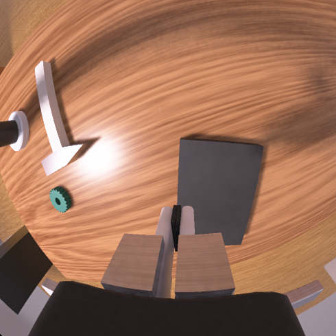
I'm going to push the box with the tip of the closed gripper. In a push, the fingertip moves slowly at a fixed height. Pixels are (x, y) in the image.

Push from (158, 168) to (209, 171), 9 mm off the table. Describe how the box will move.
It slides, and turns clockwise by about 20° (seen from above).
